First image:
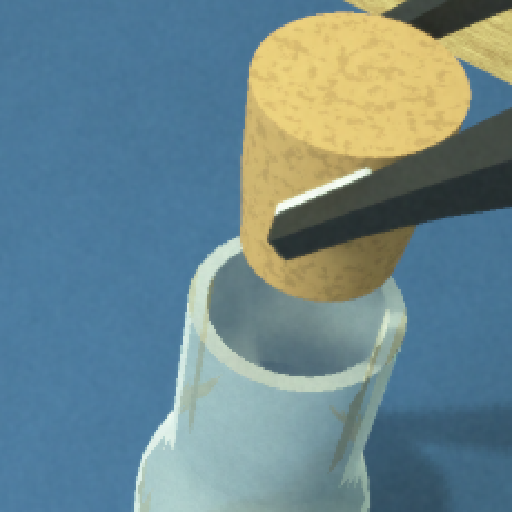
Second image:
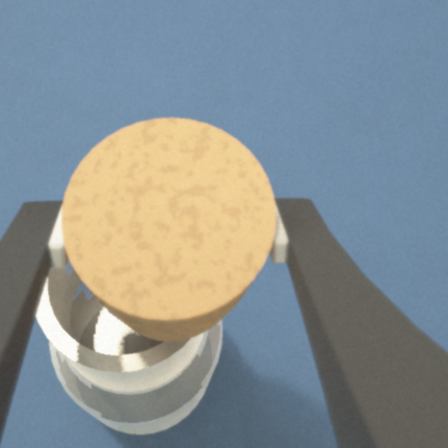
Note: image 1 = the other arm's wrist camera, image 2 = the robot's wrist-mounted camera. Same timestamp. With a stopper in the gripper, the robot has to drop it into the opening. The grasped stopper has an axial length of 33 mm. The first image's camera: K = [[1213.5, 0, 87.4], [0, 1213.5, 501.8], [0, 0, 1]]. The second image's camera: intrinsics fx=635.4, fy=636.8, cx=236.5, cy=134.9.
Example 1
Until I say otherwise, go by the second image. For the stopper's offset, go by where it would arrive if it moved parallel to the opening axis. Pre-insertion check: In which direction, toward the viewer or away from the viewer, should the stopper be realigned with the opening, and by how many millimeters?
Away from the viewer, 2.0 mm
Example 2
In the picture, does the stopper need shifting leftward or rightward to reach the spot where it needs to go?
It needs shifting leftward.
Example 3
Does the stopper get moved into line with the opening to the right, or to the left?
left
